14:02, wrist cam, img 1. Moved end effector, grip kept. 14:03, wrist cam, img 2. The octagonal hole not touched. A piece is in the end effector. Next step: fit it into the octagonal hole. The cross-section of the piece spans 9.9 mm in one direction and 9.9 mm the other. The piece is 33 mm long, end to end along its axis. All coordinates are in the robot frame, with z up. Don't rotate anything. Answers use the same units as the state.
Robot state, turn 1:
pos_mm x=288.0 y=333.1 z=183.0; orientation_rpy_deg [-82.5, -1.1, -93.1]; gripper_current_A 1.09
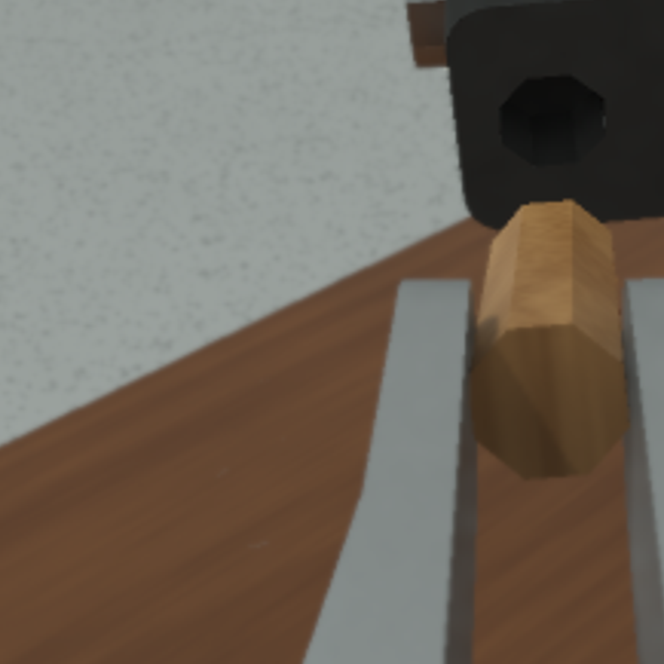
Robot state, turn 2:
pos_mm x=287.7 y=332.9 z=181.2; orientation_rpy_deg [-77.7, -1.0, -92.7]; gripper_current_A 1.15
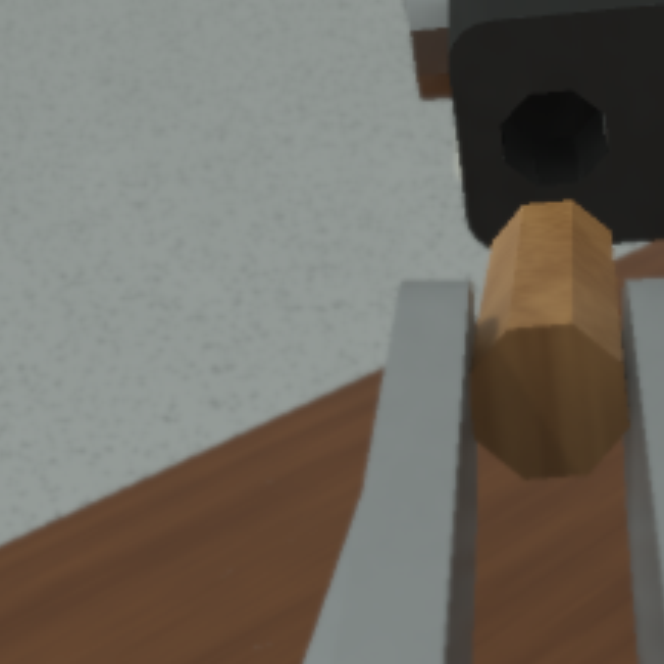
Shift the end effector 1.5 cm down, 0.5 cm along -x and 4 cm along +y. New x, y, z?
x=282.7 y=372.9 z=166.2
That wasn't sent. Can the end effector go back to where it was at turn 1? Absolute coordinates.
x=288.0 y=333.1 z=183.0
